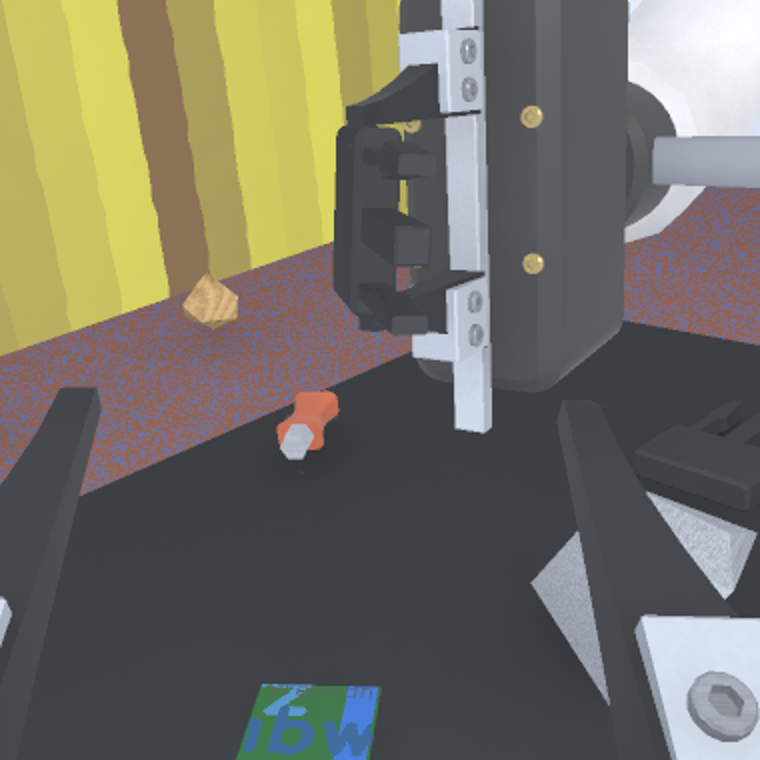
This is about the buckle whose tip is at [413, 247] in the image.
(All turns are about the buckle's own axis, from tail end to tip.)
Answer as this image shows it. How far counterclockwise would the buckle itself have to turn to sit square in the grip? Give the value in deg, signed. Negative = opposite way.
5
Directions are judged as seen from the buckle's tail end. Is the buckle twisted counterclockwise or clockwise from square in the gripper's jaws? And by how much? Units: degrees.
5° counterclockwise
